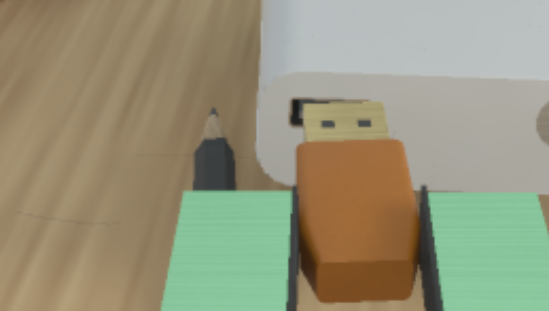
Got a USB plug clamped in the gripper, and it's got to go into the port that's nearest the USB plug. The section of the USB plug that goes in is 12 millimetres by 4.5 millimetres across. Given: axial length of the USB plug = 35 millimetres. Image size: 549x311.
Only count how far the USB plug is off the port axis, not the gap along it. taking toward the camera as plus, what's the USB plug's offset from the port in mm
+4.6 mm
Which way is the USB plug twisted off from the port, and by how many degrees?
Counterclockwise, 3.2°
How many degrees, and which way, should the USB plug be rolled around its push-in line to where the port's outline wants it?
3.2° clockwise.
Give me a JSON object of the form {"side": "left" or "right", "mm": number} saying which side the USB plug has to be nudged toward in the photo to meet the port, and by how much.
{"side": "left", "mm": 2.0}
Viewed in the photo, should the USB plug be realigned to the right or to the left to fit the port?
Left
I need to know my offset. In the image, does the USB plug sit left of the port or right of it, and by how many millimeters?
Right of it, 2.0 mm
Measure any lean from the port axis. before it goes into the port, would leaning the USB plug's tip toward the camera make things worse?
yes
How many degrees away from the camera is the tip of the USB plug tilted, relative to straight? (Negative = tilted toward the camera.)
-1.8°
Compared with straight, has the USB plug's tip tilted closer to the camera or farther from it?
Closer to the camera.
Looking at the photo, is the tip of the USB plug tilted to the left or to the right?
To the left.
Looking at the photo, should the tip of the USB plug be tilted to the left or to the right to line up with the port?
To the right.
